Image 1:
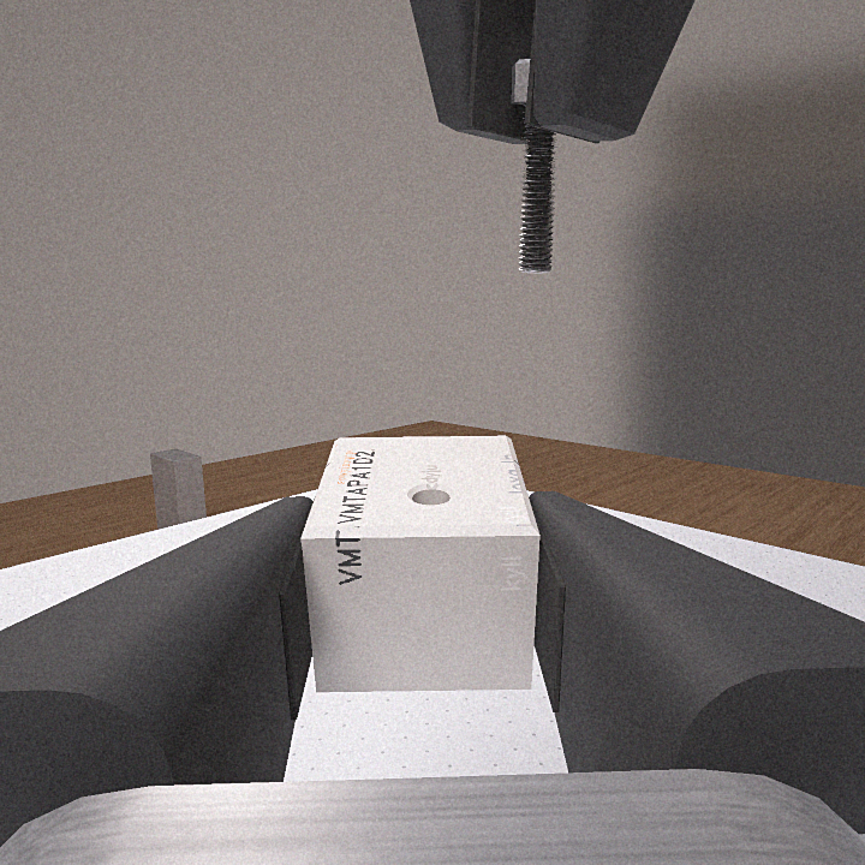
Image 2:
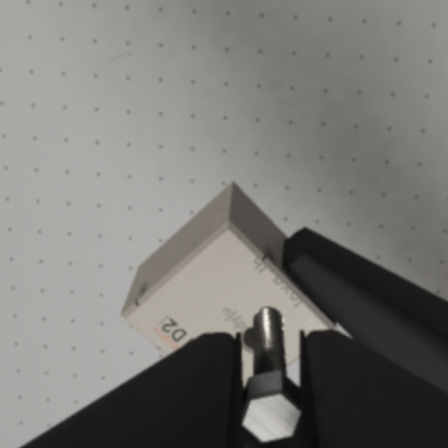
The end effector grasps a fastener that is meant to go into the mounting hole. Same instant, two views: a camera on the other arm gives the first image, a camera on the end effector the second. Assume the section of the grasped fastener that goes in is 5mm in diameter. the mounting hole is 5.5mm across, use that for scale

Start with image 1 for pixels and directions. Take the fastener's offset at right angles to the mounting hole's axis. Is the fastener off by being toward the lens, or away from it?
Away from the lens, 14 mm.
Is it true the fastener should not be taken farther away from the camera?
Yes
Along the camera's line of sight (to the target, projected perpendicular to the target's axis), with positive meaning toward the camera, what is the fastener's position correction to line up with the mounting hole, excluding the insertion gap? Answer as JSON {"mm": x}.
{"mm": 14}
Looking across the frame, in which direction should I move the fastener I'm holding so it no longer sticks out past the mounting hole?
To the left.
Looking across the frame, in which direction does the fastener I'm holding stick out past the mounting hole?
To the right.
